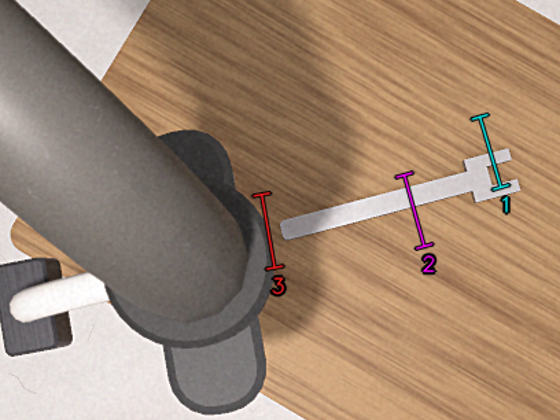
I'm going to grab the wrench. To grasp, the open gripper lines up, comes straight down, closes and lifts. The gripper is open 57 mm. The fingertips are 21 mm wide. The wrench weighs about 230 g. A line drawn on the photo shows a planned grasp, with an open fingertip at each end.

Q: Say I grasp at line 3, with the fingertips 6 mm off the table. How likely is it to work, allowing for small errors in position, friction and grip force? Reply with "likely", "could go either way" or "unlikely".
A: unlikely
